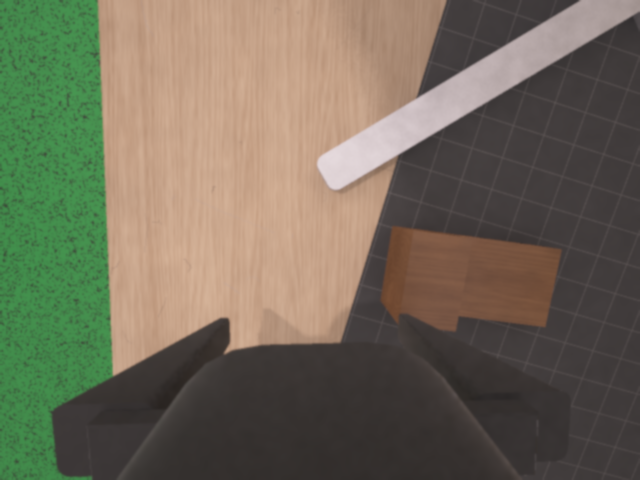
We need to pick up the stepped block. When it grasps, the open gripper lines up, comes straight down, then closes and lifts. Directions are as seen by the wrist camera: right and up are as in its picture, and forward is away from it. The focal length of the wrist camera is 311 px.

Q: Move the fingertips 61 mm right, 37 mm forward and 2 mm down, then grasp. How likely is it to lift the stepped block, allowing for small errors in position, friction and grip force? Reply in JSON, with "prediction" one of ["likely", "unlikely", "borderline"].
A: {"prediction": "borderline"}

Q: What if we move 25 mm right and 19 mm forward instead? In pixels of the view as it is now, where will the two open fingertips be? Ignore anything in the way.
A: (287, 319) and (435, 316)

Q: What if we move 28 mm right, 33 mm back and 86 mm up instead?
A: (280, 121) and (495, 119)

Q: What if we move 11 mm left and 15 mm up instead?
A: (206, 298) and (374, 295)

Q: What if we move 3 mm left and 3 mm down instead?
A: (224, 335) and (392, 331)

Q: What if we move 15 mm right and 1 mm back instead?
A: (262, 330) and (430, 326)

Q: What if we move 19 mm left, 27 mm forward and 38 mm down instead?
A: (210, 384) and (352, 380)
